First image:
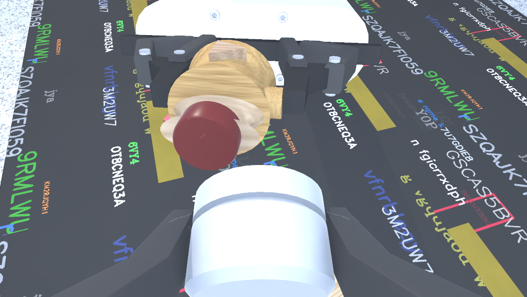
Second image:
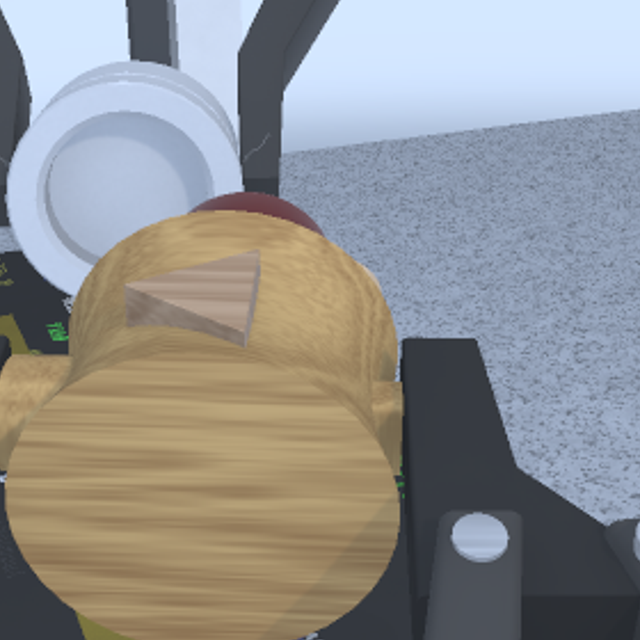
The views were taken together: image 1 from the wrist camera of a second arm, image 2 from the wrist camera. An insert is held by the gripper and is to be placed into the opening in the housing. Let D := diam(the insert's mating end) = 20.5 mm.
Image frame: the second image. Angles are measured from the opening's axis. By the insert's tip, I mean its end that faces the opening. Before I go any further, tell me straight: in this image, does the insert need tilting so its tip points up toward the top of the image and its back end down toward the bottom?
No
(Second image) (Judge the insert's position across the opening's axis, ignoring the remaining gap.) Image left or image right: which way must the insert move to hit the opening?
Image left
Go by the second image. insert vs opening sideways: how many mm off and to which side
16.3 mm, right
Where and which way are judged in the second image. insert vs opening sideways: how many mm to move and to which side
16.3 mm, left
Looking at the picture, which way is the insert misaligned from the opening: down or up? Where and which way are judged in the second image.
Down
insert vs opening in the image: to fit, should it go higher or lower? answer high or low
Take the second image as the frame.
high
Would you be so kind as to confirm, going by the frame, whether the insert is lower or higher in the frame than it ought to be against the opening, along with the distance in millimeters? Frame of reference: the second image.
Lower, 3.3 mm
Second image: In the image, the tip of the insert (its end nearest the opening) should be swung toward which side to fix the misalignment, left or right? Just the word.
left
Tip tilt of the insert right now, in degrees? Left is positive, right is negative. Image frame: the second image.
-8°
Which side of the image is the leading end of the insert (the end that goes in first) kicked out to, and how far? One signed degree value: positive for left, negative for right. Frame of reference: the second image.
-8°
